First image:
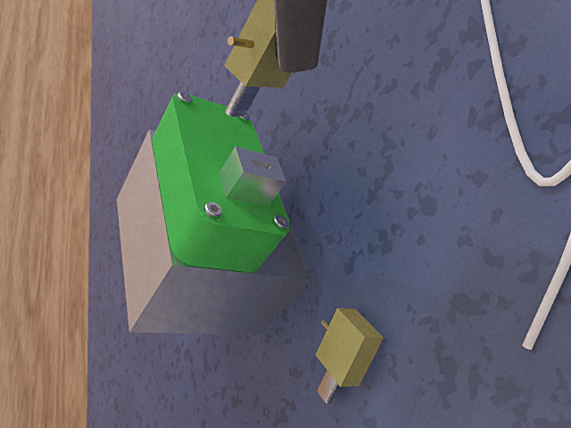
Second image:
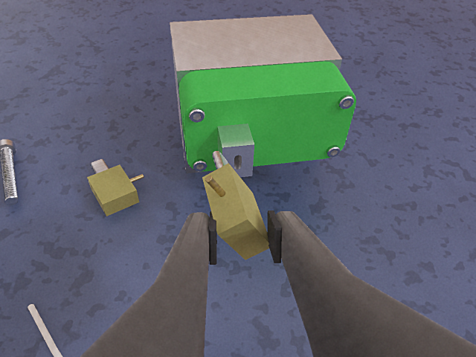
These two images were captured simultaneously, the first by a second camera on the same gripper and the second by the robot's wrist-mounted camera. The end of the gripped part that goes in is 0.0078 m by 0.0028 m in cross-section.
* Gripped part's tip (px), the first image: (234, 113)
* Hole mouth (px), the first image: (261, 164)
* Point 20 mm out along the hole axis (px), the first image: (289, 121)
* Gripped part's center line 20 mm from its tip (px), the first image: (267, 53)
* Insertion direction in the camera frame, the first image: [-0.51, 0.64, 0.57]
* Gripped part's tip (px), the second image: (219, 158)
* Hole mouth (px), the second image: (237, 162)
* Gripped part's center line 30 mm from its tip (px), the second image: (243, 230)
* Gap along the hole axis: 23 mm
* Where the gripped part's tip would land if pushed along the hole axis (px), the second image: (210, 114)
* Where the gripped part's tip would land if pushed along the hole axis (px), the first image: (201, 170)
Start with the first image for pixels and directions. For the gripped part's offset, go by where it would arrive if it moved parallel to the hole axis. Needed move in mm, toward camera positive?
-23 mm
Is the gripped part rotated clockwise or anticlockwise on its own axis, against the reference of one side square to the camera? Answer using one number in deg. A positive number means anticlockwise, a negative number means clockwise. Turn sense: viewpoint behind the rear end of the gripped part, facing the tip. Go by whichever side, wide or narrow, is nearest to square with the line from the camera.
-33
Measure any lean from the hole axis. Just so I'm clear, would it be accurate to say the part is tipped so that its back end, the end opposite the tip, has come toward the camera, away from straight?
No
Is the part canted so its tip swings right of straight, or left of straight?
Right
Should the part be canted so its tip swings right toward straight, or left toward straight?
Left
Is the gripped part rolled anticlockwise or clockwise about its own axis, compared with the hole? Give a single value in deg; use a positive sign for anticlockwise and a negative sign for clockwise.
28
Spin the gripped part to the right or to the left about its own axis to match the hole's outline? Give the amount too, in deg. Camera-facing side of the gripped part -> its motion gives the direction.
Left, 28°
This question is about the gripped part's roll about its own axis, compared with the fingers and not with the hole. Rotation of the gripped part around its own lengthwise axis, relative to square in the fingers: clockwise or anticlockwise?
Anticlockwise
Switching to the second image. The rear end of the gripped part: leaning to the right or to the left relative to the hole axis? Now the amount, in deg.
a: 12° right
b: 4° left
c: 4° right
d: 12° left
c
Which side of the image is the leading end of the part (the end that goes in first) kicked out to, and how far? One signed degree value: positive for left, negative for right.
4°
